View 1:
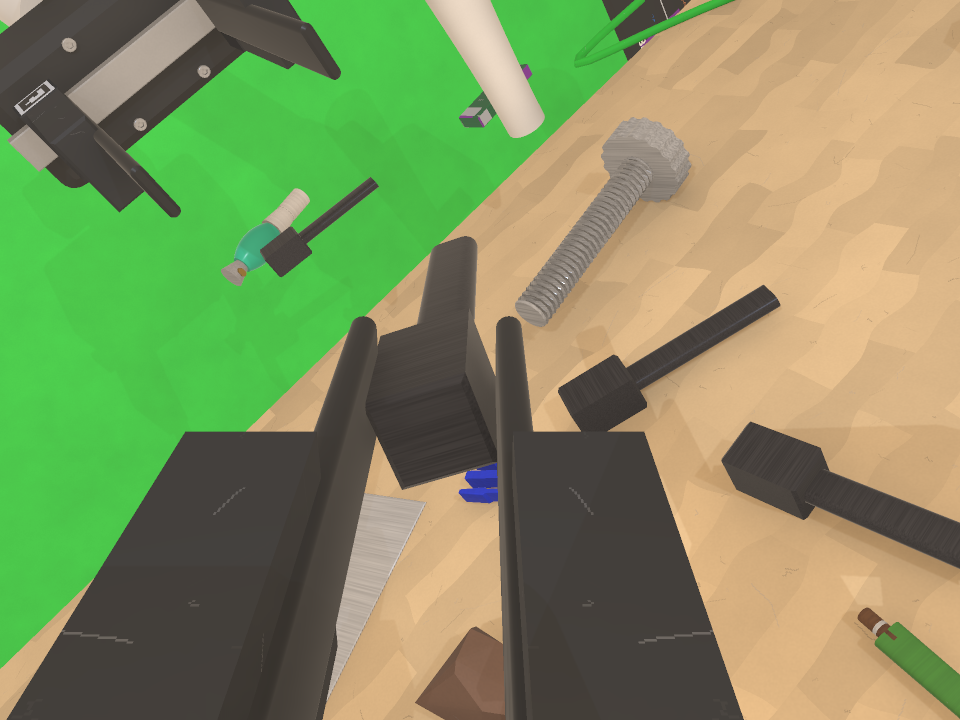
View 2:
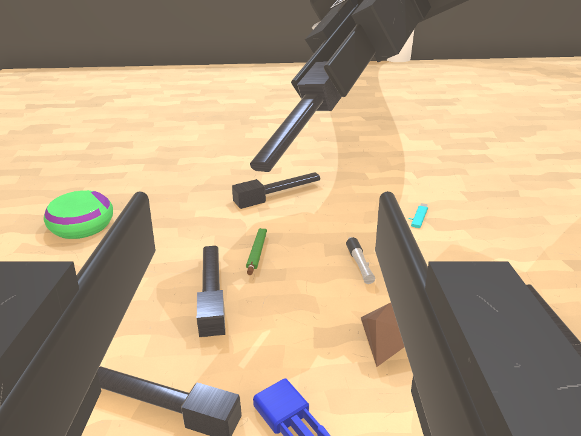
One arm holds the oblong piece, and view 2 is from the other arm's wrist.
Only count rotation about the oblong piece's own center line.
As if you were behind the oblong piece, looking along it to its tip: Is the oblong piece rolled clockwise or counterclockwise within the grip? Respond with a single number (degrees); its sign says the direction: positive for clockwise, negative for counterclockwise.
-19
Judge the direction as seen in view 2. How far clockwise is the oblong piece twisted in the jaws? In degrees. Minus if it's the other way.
19
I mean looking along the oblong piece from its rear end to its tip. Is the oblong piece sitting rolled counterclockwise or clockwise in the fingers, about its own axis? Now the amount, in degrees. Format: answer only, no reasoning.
counterclockwise, 19°
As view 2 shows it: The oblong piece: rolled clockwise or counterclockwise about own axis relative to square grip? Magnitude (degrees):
clockwise, 19°
